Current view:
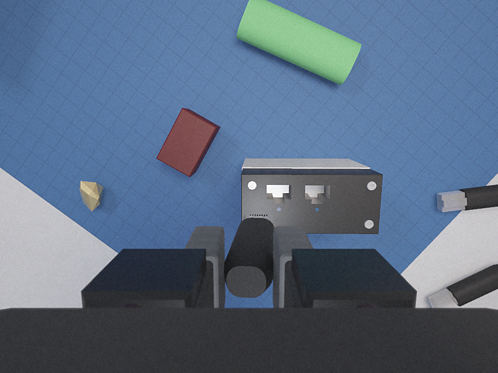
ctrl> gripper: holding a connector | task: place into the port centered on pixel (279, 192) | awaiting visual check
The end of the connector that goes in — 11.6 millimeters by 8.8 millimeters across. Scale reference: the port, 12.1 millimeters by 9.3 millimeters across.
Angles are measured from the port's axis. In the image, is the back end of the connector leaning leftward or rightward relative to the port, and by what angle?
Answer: Leftward, 3°
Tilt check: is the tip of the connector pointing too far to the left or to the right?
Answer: right
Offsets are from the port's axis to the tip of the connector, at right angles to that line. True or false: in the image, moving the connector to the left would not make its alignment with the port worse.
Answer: False
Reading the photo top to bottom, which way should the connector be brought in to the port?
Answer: Toward the top
